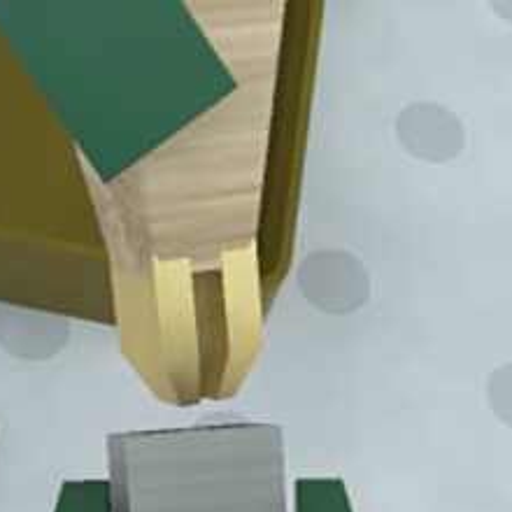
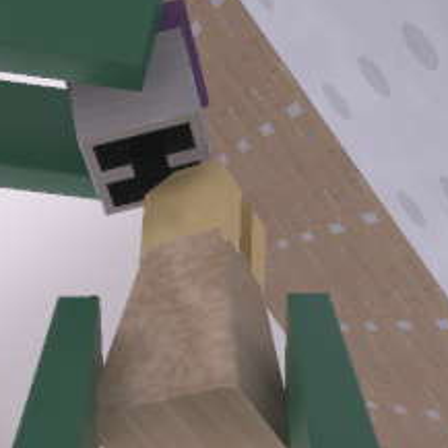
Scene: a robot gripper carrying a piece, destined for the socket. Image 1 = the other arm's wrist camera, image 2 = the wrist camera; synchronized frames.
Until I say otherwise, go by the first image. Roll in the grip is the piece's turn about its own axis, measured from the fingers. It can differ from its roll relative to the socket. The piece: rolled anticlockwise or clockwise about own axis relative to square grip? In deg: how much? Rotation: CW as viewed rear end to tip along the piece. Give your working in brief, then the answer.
Across its tip, its midline runs from [169, 403] to [220, 393]
Square in the fingers, that would run from [166, 401] to [223, 395]
So it's rolled about 25° anticlockwise
Final answer: 25 deg anticlockwise

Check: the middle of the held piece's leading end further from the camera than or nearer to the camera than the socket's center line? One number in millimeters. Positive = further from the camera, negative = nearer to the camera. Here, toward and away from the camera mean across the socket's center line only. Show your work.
The first image: tip at [195, 398], socket at [190, 429]
The second image: tip at [206, 180], socket at [150, 166]
Let g be the gap along the axis, d the offset away from the first image's camera, and s the offset to the right in the first image
s ≈ 0.9 mm
In the first image it looks 3.9 mm out along the axis: 1.0 g + 0.02 d = 3.9
In the second image it looks 8.2 mm across the axis (right is positive): 1.0 d - 0.09 s = 8.2
Solving: g = 3.7 mm, d = 8.3 mm
Final answer: 8.3

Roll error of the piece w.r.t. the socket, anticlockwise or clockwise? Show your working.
Across its tip, its midline runs from [169, 403] to [220, 393]
Matched to the socket, that would run from [166, 402] to [223, 394]
So it's rolled about 15° anticlockwise
Final answer: anticlockwise

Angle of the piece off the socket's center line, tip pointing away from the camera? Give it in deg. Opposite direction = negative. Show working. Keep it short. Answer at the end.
If it were straight, the piece would be seen about 90° from end-on
It's seen about 78° from end-on
Its rear end leans 90 - 78 = 12° nearer to the camera, so its tip points further from the camera
Final answer: 12

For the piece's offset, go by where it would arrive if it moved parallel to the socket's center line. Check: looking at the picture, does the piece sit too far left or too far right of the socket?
Too far right

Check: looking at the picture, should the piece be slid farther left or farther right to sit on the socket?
Farther left
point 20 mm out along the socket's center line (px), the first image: [179, 266]
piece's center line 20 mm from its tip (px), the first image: [180, 242]
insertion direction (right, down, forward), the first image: [0.07, 0.99, 0.12]
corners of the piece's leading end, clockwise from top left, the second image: [174, 171], [218, 158], [238, 188], [195, 201]
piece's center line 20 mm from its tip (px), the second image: [202, 281]
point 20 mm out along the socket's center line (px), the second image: [169, 266]
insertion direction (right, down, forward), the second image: [-0.14, -0.84, 0.53]
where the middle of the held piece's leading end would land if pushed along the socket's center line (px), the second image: [203, 162]
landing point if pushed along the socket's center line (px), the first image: [197, 427]

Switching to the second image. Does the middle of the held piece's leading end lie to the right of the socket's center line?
yes

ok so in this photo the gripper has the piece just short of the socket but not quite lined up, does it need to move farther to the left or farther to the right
farther to the left
